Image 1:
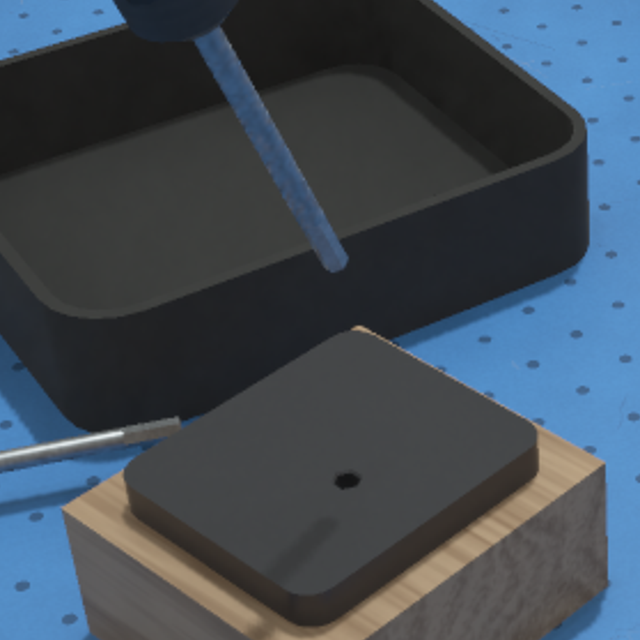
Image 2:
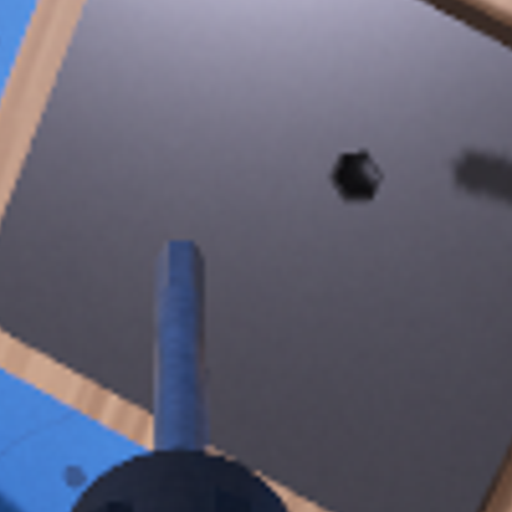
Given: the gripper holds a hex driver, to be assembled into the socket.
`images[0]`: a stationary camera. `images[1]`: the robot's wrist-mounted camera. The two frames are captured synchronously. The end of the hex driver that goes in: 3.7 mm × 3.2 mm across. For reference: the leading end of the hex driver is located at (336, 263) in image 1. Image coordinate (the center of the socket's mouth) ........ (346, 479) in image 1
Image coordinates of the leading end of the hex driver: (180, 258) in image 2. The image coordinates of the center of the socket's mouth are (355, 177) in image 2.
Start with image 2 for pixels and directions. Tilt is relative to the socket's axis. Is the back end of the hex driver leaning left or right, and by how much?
Right, 19°
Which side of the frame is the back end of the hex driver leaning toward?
Right
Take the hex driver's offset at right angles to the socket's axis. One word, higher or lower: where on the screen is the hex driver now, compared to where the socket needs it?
higher
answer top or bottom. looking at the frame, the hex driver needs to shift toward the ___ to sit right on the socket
bottom
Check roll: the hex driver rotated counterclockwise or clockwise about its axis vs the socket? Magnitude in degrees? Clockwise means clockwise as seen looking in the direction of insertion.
Hard to tell from this view: somewhere between 24 deg clockwise and 5 deg counterclockwise. I'd look again from closer, or from another side.
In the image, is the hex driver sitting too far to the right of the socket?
No
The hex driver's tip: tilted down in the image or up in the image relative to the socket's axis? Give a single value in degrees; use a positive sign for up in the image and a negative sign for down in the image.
+8
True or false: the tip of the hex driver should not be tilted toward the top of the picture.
True
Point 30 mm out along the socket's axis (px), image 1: (327, 316)
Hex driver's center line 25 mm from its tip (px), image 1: (270, 145)
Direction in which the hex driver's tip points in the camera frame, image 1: [0.23, 0.56, 0.80]
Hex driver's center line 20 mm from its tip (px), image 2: (180, 360)
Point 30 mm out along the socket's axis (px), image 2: (244, 253)
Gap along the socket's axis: 37.4 mm
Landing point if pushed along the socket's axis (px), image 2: (326, 163)
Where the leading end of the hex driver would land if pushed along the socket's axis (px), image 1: (359, 469)
